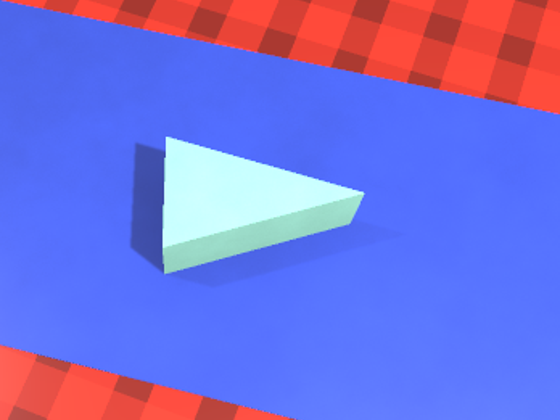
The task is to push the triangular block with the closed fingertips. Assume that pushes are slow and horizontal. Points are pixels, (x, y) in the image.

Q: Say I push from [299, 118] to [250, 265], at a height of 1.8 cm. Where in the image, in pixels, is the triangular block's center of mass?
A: [228, 207]

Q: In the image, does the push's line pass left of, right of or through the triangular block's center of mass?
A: Right of it

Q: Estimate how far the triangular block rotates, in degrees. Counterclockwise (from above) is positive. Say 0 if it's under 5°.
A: -70
